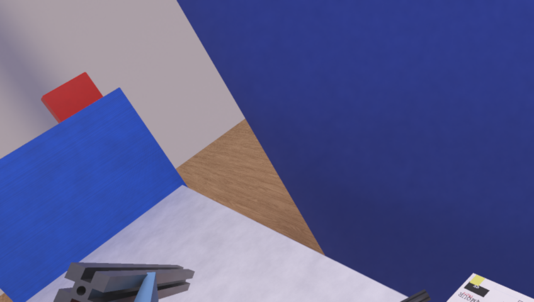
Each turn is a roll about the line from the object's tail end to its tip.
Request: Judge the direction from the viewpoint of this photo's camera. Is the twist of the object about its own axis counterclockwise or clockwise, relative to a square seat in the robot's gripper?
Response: clockwise
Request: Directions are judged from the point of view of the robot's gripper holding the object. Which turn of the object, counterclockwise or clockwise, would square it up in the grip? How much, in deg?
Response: counterclockwise, 20 deg
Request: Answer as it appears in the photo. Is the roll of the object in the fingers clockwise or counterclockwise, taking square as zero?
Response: clockwise
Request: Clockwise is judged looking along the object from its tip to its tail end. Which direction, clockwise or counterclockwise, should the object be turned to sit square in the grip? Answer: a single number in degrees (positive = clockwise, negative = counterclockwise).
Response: +20
